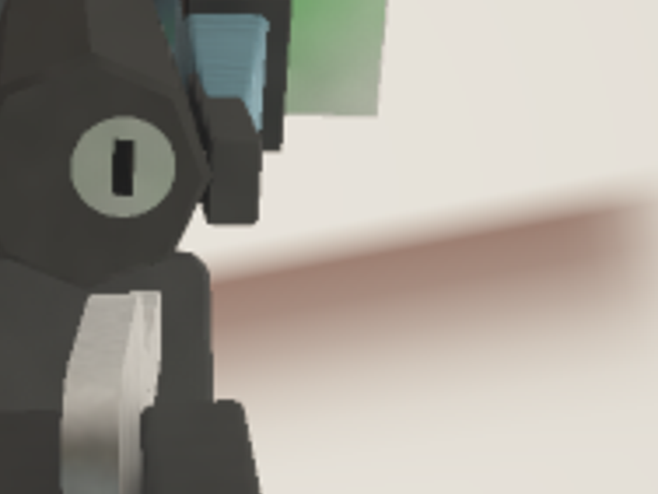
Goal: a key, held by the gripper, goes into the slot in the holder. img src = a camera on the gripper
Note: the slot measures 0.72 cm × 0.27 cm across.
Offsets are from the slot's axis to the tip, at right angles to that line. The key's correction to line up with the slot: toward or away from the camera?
Away

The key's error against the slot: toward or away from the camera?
Toward

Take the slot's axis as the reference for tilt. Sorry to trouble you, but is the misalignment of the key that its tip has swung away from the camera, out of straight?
Yes

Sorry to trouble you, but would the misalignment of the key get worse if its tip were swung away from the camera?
Yes

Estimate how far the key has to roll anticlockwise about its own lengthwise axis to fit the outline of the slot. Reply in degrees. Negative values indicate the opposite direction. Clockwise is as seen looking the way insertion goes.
-4

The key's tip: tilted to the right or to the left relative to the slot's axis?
Right

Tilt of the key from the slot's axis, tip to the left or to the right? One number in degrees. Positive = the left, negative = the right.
-7
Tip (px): (148, 307)
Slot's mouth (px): (123, 167)
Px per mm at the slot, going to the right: 8.1
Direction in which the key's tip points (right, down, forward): [0.08, -0.28, 0.96]
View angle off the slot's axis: 18°
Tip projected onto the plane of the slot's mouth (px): (119, 124)
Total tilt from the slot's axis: 8°
